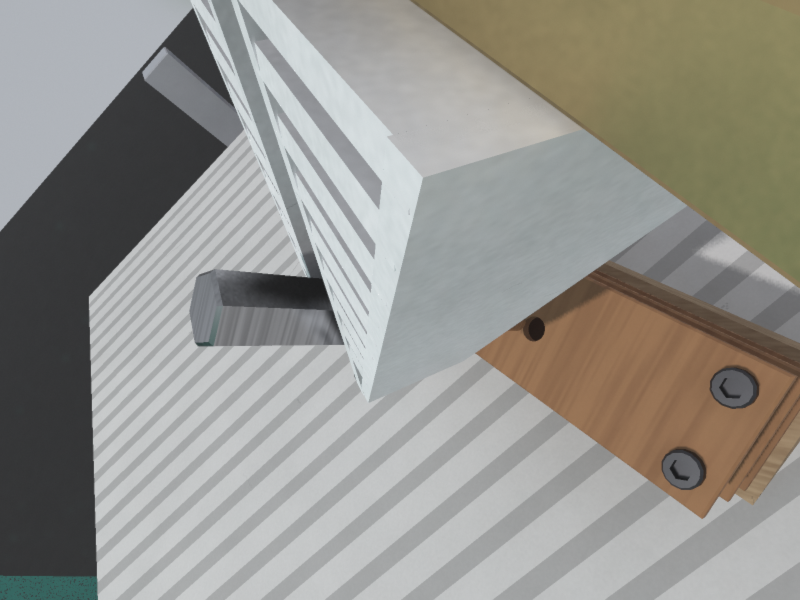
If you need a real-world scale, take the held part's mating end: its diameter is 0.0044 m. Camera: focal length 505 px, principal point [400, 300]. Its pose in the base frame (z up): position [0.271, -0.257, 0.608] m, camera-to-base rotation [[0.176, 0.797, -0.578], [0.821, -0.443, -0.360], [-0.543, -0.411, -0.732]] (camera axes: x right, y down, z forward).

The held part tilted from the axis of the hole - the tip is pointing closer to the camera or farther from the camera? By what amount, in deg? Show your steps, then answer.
Tip at [517, 320]
50 mm back along its center line: [298, 312]
If it were straight, that would be at [308, 297]
The difference has a component of 9.3 px farther from the camera
At about 3.98 px/mm, that's 9.3 / 3.98 = 2.3 mm
Its tail end leans asin(2.3 / 50) = 3° that way, so its tip points closer to the camera
Answer: Closer, 3°
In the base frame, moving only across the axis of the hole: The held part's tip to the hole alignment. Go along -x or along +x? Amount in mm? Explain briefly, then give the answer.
Move down in the image ≈ 1.4 mm, along [0.79, -0.51, -0.34]
Move farther from the camera ≈ -1.1 mm, along [-0.58, -0.80, -0.14]
x: 1.4 × 0.79 + -1.1 × -0.58 = 1.7 mm
Answer: +x, 1.7 mm
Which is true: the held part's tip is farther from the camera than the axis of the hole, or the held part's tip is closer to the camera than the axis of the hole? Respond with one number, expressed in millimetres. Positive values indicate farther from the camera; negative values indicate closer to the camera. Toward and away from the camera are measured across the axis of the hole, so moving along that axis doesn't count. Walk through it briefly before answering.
Tip at [517, 320], hole at [533, 328]
Gap along the axis ≈ 4.6 mm
Pushed straight in, it lands at [529, 321]
Its miss has a component of 4.8 px farther from the camera
Scale that way ≈ 4.21 px/mm
Offset = 4.8 / 4.21 = 1.1 mm
Answer: 1.1
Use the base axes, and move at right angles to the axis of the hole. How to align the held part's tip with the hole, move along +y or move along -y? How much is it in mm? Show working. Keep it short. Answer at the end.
Move down in the image ≈ 1.4 mm, along [0.79, -0.51, -0.34]
Move farther from the camera ≈ -1.1 mm, along [-0.58, -0.80, -0.14]
y: 1.4 × -0.51 + -1.1 × -0.8 = 0.2 mm
Answer: +y, 0.2 mm
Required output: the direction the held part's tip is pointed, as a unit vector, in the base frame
[-0.20, 0.37, -0.91]
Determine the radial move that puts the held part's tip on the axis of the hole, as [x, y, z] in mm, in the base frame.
[1.8, 0.2, -0.3]
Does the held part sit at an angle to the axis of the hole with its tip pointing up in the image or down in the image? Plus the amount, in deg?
Up, 2°
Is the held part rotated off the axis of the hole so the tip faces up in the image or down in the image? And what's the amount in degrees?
Up, 2°
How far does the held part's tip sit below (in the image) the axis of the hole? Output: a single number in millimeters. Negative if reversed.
-1.4
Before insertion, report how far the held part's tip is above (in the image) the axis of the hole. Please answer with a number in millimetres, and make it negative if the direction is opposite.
1.4
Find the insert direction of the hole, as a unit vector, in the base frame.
[-0.20, 0.31, -0.93]
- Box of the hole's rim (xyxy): [523, 316, 544, 341]
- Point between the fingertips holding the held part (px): [390, 336]
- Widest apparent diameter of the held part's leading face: 21 px
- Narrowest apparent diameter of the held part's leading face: 18 px
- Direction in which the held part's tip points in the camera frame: [0.76, 0.05, 0.65]
